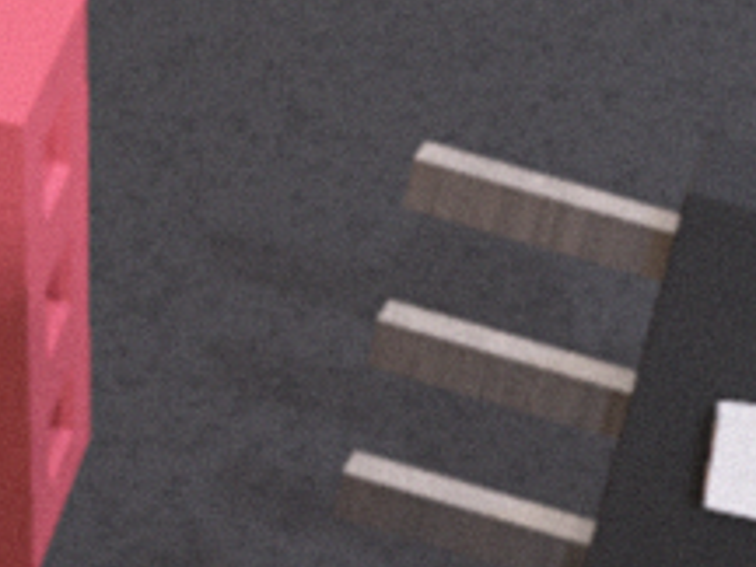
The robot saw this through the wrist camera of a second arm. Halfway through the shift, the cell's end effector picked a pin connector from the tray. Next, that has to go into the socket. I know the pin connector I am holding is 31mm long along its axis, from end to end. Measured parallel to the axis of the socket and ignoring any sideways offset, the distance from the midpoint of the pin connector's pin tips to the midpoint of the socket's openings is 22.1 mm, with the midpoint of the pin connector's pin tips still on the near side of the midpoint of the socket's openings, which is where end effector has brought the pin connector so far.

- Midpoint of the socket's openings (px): (59, 296)
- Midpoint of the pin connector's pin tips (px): (378, 332)
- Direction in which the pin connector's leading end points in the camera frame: [-0.96, -0.28, 0.06]
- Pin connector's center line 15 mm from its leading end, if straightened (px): (592, 367)
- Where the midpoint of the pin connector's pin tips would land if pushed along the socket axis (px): (65, 281)

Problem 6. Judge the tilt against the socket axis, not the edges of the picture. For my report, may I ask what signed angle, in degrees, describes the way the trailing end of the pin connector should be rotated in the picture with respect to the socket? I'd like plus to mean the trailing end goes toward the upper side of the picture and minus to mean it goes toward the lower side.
+7°

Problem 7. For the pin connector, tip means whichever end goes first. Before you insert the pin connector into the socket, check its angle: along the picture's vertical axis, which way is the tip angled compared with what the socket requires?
Up

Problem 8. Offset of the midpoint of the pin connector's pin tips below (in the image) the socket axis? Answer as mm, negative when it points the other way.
-1.1

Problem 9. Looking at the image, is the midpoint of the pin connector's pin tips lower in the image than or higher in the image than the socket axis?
Higher

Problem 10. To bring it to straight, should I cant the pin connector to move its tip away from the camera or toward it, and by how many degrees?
Tip toward the camera, 2°

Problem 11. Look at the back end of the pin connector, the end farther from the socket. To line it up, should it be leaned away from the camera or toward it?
Away

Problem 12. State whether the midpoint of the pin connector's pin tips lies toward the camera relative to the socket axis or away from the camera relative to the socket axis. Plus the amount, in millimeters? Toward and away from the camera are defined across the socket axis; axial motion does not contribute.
Away, 1.3 mm

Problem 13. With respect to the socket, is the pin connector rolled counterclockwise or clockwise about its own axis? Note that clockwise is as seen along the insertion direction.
Clockwise

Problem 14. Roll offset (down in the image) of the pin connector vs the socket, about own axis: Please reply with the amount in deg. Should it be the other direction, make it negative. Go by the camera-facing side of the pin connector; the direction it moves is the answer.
-16

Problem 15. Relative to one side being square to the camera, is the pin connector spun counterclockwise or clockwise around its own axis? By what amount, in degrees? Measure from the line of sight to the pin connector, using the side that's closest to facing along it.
Counterclockwise, 24°
